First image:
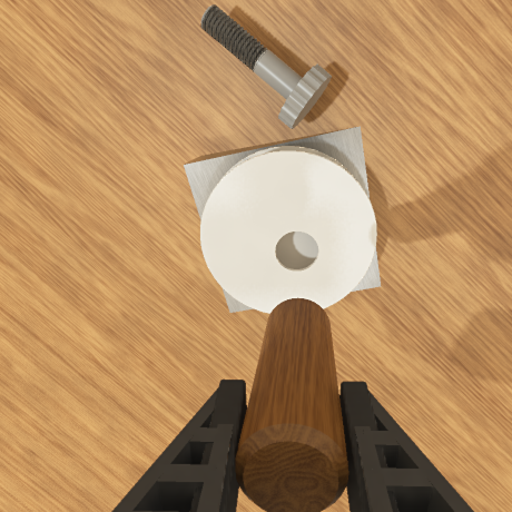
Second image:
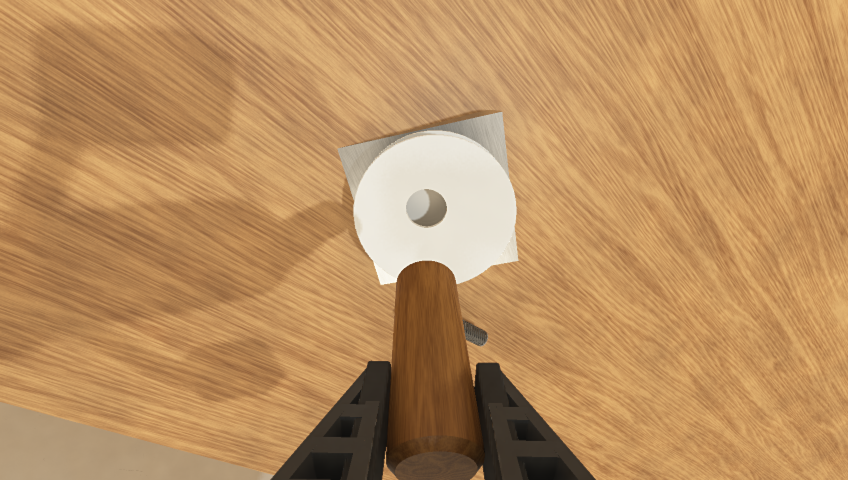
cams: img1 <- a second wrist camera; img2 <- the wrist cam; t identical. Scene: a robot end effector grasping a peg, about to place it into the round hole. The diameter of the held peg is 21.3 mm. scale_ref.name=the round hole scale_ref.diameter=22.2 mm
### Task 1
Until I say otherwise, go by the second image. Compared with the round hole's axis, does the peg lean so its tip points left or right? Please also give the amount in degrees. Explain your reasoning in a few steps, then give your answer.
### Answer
Tip at (425, 280)
50 mm back along its center line: (433, 418)
If it were straight, that would be at (423, 400)
The difference has a component of 11.2 px right
At about 4.34 px/mm, that's 11.2 / 4.34 = 2.6 mm
Its tail end leans asin(2.6 / 50) = 3° that way, so its tip points left
Final answer: left, 3 deg
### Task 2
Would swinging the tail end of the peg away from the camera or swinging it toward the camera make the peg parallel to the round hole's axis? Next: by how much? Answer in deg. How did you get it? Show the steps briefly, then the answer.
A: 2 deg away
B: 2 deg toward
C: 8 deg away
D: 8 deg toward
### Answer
Tip at (425, 280)
50 mm back along its center line: (433, 418)
If it were straight, that would be at (423, 400)
The difference has a component of 20.2 px away from the camera
At about 2.97 px/mm, that's 20.2 / 2.97 = 6.8 mm
Its tail end leans asin(6.8 / 50) = 8° that way, so its tip points toward the camera
Final answer: D
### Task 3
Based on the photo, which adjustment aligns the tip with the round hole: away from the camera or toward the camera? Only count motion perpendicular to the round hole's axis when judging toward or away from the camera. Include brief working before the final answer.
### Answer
The second image: tip at (425, 280), round hole at (426, 209)
The first image: tip at (298, 324), round hole at (296, 251)
Let g be the gap along the axis, d the offset away from the second image's camera, and s the offset to the right in the second image
s ≈ 0.7 mm
In the second image it looks 25.7 mm out along the axis: 0.35 g + 0.94 d - 0.01 s = 25.7
In the first image it looks 24.8 mm out along the axis: 0.4 g - 0.91 d - 0.07 s = 24.8
Solving: g = 67.3 mm, d = 2.3 mm
Final answer: toward
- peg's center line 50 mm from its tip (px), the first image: (292, 435)
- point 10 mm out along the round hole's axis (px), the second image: (426, 215)
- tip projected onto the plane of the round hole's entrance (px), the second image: (427, 213)
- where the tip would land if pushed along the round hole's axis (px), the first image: (295, 246)
